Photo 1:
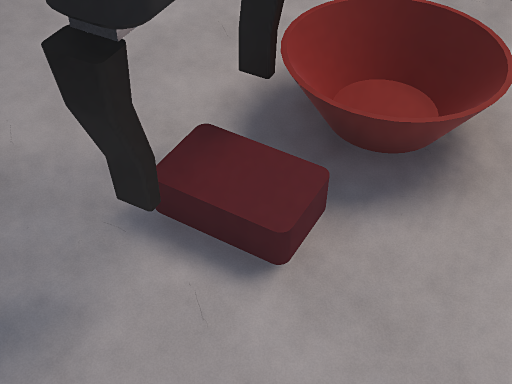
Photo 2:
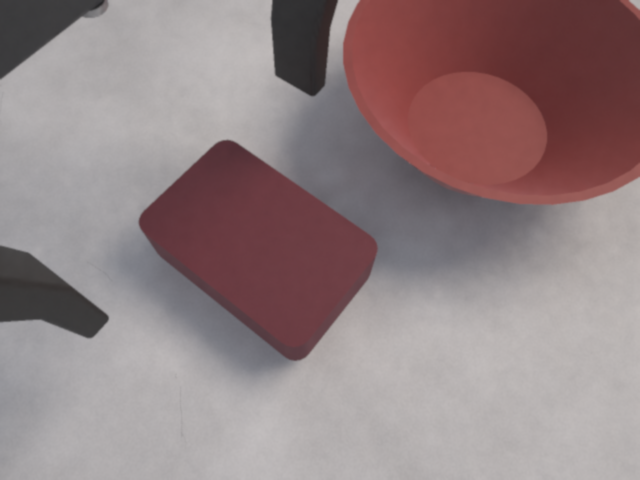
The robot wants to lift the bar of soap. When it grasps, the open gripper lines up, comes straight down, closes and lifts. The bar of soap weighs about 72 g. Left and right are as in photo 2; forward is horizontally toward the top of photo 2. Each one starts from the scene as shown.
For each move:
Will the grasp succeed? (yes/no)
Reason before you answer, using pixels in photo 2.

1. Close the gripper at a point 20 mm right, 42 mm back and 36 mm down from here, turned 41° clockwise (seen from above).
Open fingertips: (124, 368) and (399, 306)
Their height above the table: 12 mm
Way in: clear.
The fingers overlap it by 11 mm from their tips.
They meet a corner or a slope.
That's too steep for friction to hold.
Answer: no

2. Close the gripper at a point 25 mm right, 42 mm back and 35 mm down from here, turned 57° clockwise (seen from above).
Open fingertips: (140, 327) and (420, 342)
Their height above the table: 13 mm
Way in: clear.
The fingers overlap it by 10 mm from their tips.
They meet a corner or a slope.
That's too steep for friction to hold.
Answer: no

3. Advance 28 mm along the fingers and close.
Open fingertips: (121, 325) and (294, 133)
Their height above the table: 20 mm
Way in: clear.
The fingers overlap it by 3 mm from their tips.
Width at the pads: 50 mm
Once gripped, the pads press on it head-on.
Weight: about 72 g
Center of mass: (260, 246), 17 mm horizontally from the middle of where it's gripped
The pads can hold that.
Answer: yes
